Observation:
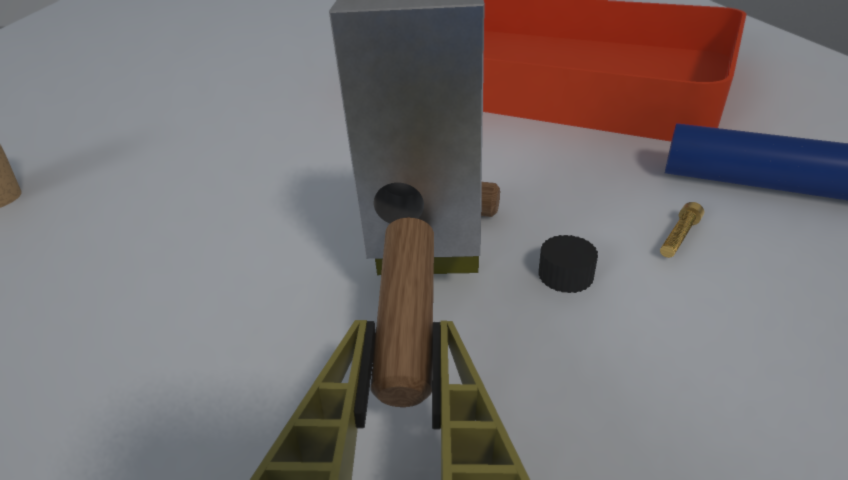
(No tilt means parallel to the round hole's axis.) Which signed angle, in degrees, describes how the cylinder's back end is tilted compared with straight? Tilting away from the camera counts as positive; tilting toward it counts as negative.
+11.8°
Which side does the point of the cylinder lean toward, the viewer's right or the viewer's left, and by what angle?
The viewer's left, 1.5°
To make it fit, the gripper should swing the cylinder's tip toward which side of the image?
Right
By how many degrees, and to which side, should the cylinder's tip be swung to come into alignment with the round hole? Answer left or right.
1.5 degrees, right
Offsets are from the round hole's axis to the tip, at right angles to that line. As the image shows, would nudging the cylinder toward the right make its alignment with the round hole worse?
Yes
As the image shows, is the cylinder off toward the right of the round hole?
Yes
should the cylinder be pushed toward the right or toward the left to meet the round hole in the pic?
toward the left
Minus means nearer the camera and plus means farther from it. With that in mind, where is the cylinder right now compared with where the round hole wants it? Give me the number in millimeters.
+7.4 mm
